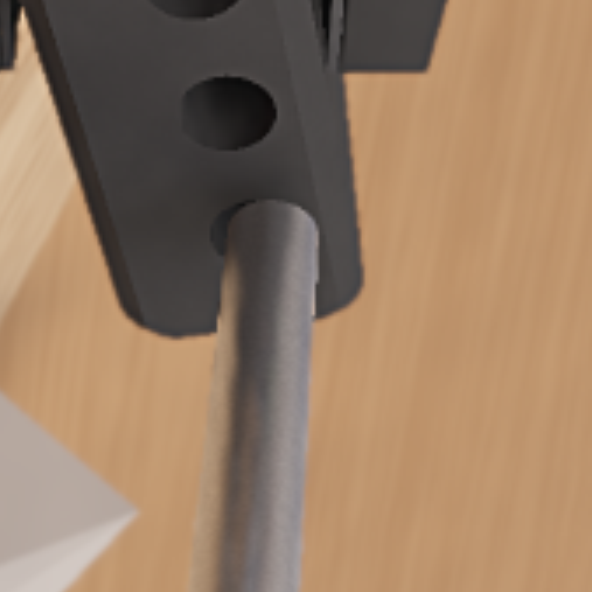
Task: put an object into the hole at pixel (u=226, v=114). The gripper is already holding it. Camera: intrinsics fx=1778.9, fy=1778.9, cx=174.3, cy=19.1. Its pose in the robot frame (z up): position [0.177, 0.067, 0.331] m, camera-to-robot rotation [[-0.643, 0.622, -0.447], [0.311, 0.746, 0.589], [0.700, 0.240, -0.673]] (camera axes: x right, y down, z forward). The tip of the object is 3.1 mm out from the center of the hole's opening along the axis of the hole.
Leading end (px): x=272, y=234
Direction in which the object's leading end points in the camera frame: [0.10, -0.59, 0.80]
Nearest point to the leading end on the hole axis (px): x=227, y=145
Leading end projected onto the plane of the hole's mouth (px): x=271, y=202
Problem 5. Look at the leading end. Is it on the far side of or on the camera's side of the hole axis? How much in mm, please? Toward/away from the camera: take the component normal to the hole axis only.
8.6 mm to the far side
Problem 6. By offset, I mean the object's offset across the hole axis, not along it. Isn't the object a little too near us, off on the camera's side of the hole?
No
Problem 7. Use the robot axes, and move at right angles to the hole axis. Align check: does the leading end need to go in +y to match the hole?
No
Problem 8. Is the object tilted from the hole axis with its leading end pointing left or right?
Right
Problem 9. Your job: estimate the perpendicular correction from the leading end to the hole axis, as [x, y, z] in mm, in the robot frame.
[0.4, -9.0, -0.4]
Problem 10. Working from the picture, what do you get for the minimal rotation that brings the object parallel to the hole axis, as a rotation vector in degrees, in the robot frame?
[-3, -4, 3]
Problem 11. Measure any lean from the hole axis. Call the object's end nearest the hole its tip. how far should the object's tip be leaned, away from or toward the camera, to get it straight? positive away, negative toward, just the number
-3°
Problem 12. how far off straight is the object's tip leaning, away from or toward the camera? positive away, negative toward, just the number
+3°
